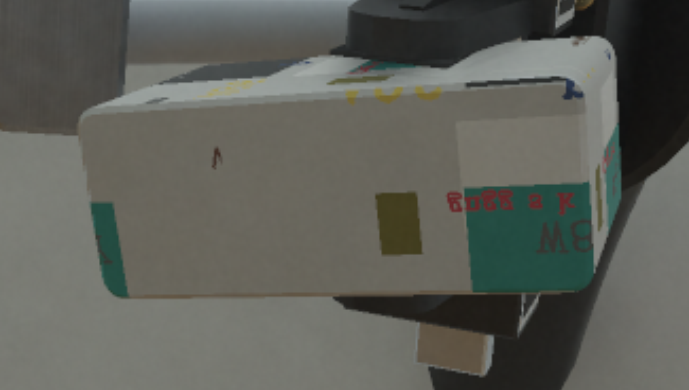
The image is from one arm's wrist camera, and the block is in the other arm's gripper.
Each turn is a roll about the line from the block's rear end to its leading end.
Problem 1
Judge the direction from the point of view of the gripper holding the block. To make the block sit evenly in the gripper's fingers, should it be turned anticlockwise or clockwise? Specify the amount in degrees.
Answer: anticlockwise, 10 degrees

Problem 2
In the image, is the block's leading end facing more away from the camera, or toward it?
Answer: toward

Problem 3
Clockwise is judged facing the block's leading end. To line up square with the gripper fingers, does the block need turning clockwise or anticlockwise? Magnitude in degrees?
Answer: clockwise, 10 degrees

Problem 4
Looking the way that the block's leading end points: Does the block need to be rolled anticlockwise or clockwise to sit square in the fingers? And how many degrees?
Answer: anticlockwise, 10 degrees

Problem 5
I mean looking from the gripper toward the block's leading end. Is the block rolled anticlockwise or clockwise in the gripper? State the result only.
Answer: clockwise
